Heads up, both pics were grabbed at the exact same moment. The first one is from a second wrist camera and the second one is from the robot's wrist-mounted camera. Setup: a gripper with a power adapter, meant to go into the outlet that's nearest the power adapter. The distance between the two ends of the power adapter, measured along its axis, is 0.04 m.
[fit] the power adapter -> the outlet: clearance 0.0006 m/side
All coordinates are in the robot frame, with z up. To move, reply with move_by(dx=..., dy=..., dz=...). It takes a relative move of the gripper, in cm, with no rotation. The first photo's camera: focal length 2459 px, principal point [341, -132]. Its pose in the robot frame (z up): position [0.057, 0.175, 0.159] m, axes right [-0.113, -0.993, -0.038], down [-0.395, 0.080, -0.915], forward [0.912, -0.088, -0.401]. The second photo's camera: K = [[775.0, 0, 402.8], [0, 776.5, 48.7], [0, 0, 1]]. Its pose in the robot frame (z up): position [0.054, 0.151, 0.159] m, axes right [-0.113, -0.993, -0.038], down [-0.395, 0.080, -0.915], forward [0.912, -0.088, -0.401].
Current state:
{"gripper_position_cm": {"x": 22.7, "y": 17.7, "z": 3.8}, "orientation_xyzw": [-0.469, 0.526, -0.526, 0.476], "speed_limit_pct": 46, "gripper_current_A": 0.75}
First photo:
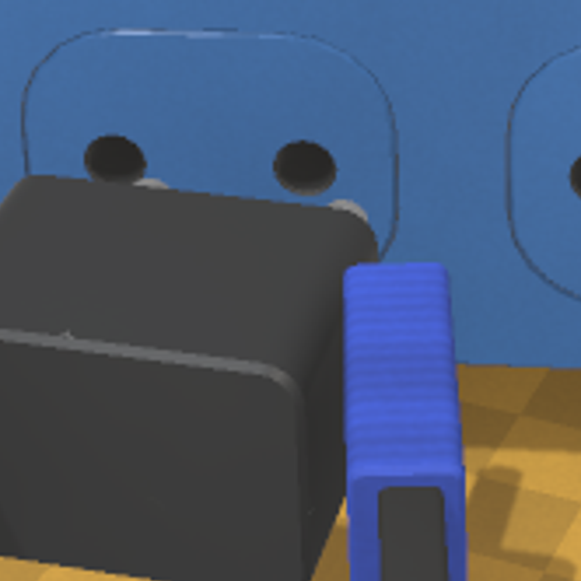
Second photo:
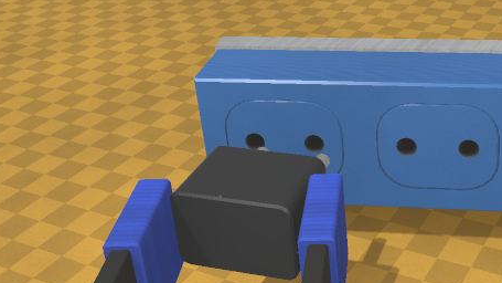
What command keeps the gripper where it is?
move_by(dx=0.0, dy=0.0, dz=0.0)
